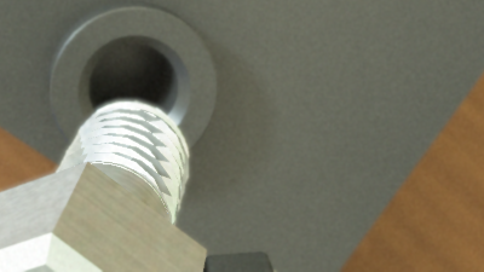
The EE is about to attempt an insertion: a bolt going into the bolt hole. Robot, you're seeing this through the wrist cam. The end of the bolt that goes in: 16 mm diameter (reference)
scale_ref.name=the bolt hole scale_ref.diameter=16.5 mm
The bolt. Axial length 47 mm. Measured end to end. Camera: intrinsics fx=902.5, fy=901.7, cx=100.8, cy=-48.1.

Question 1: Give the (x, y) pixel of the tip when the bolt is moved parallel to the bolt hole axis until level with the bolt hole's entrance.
(110, 80)

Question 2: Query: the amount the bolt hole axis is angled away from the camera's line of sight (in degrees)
16°

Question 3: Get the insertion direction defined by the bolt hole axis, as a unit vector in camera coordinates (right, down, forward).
[-0.07, -0.10, 0.99]

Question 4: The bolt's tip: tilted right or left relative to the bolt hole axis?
Right

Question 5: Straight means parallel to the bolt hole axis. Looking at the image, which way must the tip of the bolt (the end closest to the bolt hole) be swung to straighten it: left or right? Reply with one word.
left

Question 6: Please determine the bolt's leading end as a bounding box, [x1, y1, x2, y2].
[81, 103, 186, 202]

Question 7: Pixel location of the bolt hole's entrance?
(134, 91)

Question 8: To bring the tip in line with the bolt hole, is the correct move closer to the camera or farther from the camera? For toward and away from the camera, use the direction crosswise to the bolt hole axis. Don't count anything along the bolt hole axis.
Farther

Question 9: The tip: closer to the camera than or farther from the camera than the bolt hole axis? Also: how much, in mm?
Closer, 3.4 mm

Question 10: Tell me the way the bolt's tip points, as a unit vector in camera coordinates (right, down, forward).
[0.21, -0.22, 0.95]

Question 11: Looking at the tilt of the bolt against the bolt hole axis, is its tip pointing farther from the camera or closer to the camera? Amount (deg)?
Closer, 1°

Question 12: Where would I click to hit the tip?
(133, 153)

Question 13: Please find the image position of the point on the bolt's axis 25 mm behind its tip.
(92, 252)

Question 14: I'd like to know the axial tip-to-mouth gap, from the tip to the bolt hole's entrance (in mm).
40.7 mm

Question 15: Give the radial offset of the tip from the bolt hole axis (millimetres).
4.8 mm
